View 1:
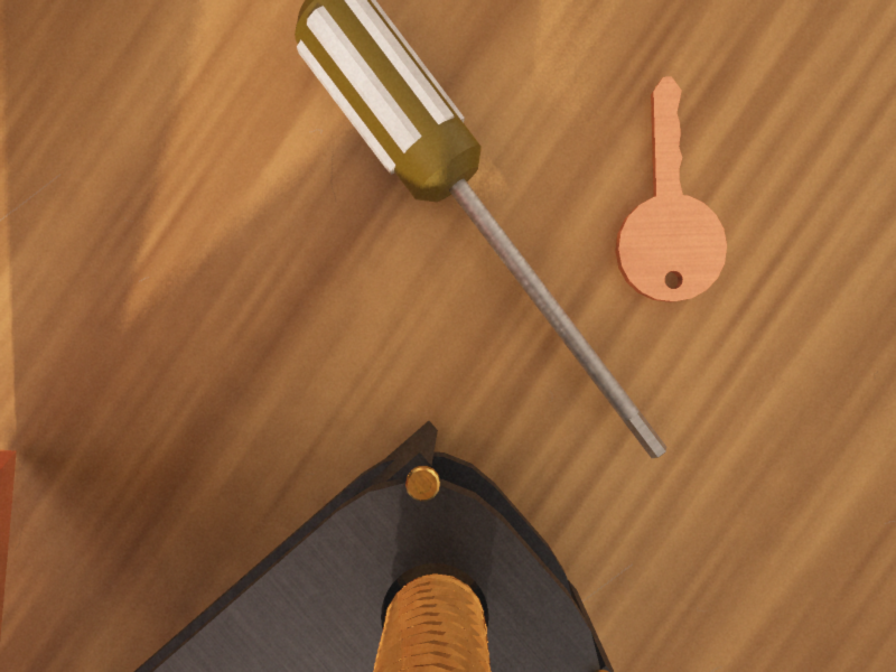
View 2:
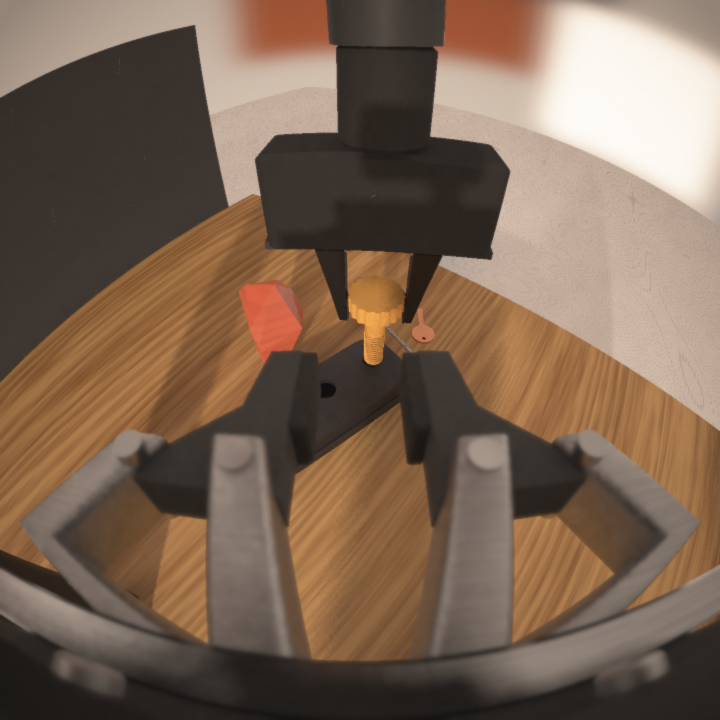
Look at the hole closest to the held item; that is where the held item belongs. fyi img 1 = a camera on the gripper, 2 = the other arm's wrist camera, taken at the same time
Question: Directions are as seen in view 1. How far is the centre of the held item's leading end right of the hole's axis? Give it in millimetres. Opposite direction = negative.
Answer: 0
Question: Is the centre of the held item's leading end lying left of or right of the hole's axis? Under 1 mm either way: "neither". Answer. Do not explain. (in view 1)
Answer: neither
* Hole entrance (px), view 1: [434, 616]
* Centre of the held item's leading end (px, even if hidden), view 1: [436, 621]
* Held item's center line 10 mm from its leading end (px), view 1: [434, 655]
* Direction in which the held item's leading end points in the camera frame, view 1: [0.01, -0.01, 1.00]
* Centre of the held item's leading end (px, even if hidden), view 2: [373, 357]
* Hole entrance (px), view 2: [372, 358]
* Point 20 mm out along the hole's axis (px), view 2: [373, 343]
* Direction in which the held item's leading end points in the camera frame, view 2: [-0.01, 0.61, 0.79]
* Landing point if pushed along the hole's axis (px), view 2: [373, 358]
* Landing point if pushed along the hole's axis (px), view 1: [436, 616]
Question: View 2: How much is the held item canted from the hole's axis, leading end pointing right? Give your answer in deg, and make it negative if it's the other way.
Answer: 0
